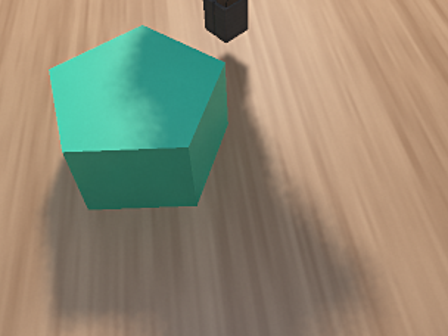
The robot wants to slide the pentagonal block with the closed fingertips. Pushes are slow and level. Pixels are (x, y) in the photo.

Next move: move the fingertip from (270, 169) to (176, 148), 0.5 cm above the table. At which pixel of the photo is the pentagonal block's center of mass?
(141, 119)

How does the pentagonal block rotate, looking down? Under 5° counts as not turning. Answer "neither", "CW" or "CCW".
neither
